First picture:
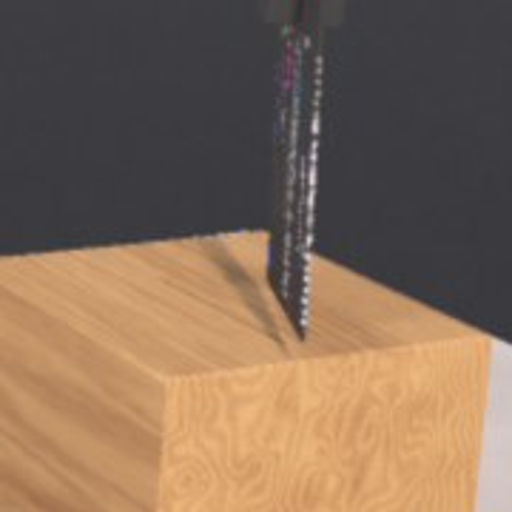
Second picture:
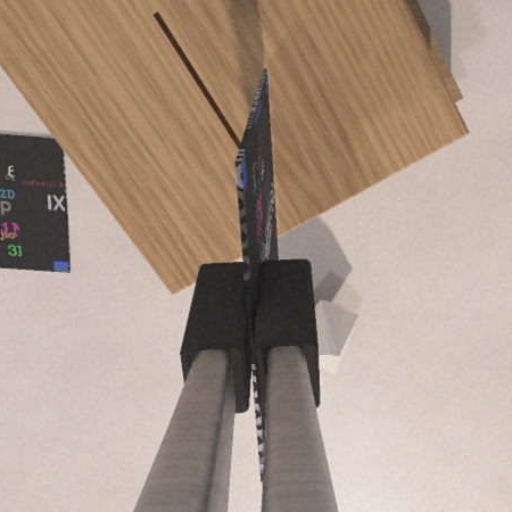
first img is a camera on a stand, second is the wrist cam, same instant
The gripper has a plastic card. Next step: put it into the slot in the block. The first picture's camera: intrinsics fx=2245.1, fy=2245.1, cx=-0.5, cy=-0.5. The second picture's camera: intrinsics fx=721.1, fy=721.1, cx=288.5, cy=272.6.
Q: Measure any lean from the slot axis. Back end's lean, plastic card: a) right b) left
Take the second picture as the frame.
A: b
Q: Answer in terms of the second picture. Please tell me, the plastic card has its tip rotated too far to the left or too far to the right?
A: Too far to the right.
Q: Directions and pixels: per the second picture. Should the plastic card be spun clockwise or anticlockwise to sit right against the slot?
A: anticlockwise
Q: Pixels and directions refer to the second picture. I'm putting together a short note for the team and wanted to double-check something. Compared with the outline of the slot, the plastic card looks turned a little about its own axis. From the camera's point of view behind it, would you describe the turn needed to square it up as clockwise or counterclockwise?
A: Counterclockwise
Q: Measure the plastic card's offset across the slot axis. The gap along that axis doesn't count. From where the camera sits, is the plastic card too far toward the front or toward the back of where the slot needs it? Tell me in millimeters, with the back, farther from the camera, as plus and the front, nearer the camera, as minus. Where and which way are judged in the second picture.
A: +13.1 mm
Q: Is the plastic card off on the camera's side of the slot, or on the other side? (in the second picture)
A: the other side
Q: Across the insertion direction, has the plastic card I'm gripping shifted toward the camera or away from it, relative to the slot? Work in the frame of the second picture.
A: It has shifted away from the camera.
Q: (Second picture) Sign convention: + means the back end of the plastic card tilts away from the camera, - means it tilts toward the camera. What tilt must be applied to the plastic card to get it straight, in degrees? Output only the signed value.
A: +2
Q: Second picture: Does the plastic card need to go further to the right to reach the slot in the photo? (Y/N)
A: N
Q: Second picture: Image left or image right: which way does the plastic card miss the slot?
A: Image right
